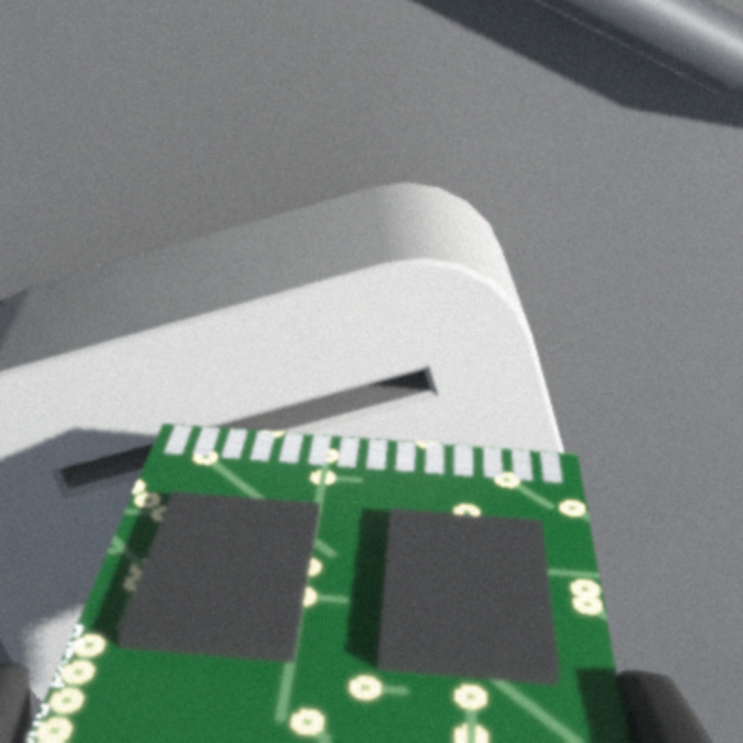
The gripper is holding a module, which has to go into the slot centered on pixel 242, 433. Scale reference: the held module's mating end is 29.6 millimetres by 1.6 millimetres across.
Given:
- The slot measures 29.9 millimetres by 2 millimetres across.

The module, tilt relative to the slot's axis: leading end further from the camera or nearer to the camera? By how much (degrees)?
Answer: 0.9° further

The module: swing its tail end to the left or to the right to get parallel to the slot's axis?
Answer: Right

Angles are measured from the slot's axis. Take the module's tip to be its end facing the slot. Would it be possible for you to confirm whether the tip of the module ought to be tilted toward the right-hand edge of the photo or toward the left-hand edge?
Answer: It ought to be tilted toward the left-hand edge.

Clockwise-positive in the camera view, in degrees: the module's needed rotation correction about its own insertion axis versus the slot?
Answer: -18.6°

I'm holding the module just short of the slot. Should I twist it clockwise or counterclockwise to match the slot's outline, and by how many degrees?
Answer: Counterclockwise, 18.6 degrees.

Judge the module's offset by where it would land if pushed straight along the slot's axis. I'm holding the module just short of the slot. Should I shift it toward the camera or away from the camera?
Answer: I should shift it away from the camera.

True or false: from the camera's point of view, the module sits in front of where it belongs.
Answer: True

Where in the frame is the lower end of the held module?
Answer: (367, 446)

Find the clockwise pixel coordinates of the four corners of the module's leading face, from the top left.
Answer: (163, 421), (577, 452), (575, 471), (163, 441)

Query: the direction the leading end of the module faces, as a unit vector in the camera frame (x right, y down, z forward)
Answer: [0.09, -0.34, 0.94]

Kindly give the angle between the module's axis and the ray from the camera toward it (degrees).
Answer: 31.7

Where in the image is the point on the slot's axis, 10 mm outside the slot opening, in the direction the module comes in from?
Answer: (235, 510)

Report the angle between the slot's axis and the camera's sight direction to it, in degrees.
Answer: 32.2

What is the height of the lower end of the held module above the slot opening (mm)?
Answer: 7.3

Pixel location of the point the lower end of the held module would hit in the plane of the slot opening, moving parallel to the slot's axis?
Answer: (363, 394)
